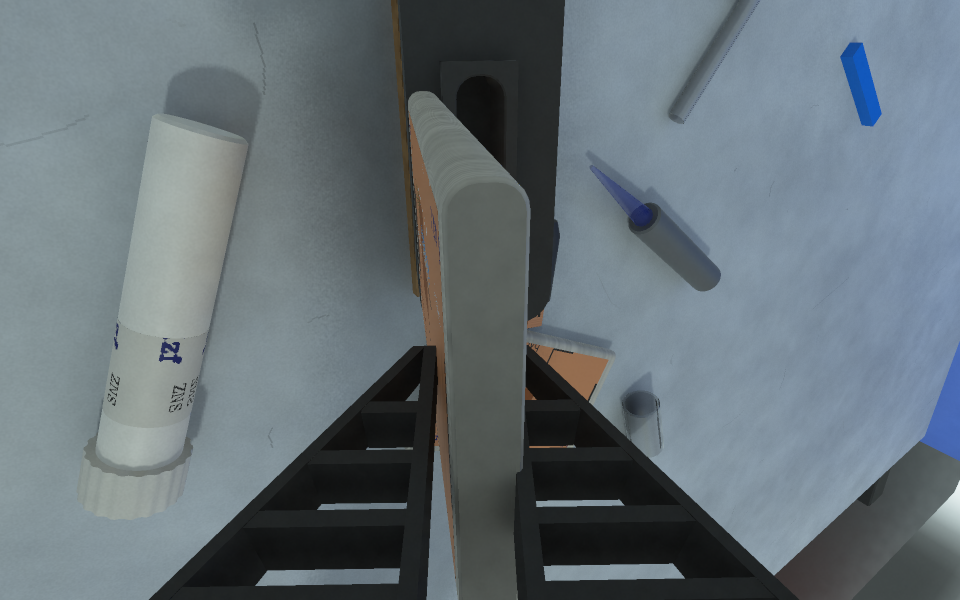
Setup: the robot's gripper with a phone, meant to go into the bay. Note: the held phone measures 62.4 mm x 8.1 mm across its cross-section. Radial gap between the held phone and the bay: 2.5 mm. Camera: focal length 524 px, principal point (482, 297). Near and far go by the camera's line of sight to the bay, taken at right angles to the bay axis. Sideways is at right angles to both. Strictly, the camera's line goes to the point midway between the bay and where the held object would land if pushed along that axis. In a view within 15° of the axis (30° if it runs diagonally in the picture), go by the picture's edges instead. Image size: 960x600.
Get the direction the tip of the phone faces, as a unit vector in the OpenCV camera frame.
[-0.16, -0.43, 0.89]
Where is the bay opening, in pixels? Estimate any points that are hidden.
(481, 201)
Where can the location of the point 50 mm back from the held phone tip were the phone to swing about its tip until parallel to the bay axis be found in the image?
(446, 279)
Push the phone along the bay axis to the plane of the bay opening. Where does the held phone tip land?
(428, 206)
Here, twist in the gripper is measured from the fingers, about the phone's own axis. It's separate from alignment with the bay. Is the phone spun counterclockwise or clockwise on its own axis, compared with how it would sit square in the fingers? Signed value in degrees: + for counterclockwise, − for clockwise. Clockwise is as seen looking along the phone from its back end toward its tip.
1
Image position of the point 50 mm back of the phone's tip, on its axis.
(446, 279)
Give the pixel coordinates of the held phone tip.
(429, 209)
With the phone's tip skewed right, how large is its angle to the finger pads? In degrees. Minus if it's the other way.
-8
